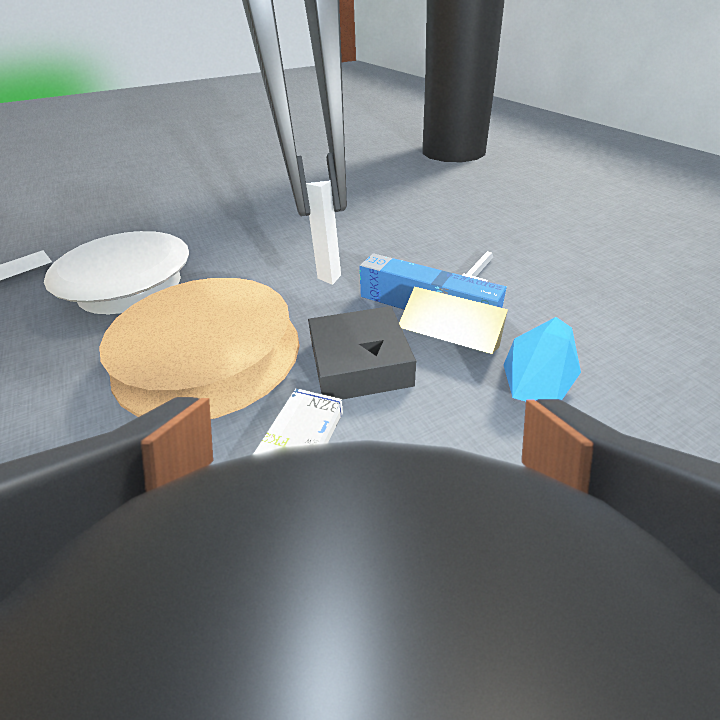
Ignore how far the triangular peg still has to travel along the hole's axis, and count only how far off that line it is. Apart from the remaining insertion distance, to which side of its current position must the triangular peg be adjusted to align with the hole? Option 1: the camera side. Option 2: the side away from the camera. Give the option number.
1
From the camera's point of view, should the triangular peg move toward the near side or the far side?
Toward the near side.
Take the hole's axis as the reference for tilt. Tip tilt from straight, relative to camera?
8° toward the camera.
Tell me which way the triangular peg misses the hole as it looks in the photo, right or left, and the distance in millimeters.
Left, 20.1 millimeters
